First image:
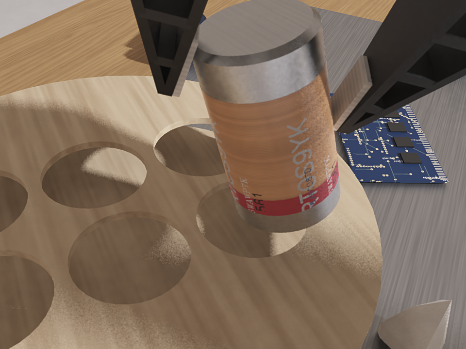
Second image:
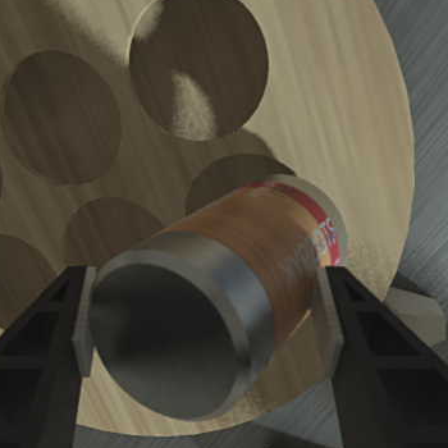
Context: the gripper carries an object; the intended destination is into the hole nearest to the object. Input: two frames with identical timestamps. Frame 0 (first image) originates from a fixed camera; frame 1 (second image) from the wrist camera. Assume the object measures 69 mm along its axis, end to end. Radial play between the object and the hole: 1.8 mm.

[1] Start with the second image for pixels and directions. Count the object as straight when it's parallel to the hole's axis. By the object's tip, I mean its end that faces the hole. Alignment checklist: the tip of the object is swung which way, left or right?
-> right
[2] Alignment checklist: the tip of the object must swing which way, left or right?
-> left
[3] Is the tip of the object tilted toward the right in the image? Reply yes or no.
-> yes
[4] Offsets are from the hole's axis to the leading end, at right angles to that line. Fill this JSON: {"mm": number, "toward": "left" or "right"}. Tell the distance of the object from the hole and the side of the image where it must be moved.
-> {"mm": 12.2, "toward": "left"}
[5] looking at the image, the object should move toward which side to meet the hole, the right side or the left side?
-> the left side
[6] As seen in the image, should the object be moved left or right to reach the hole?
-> Left
